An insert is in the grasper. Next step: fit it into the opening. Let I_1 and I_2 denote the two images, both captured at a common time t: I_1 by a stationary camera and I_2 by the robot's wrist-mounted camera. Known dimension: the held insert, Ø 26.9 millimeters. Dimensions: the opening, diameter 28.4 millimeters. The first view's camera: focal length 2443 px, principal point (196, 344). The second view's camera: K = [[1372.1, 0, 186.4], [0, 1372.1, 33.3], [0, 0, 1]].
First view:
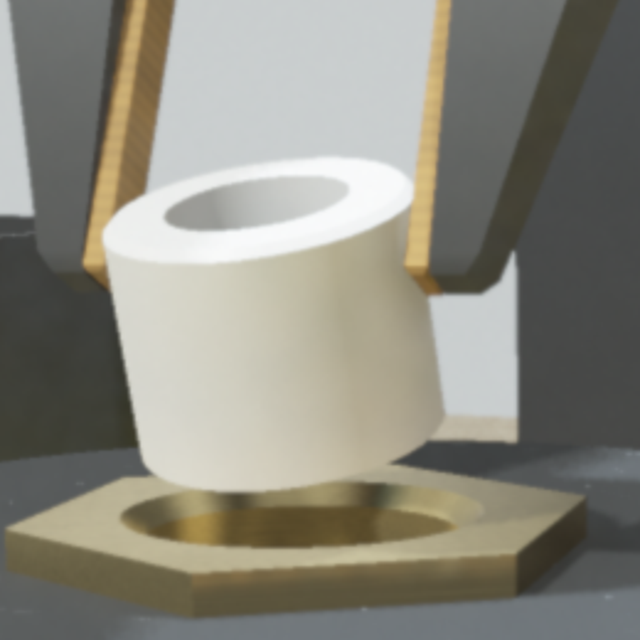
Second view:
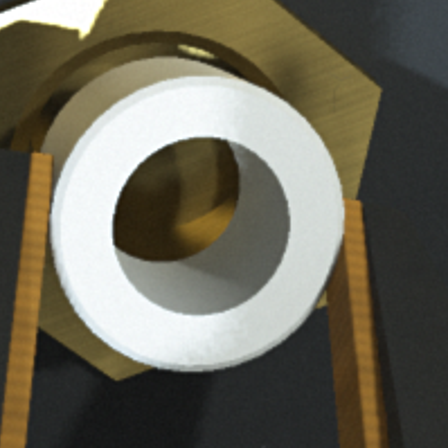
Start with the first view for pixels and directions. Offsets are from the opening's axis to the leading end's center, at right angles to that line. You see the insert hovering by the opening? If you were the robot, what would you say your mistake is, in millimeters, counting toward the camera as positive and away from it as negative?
+2 mm
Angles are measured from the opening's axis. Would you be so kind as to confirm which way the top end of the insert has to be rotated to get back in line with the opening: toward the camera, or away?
Away
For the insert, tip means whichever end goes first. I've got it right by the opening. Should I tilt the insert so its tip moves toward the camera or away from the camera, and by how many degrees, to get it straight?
Tip toward the camera, 12°
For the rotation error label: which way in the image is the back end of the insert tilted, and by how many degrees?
Left, 7°
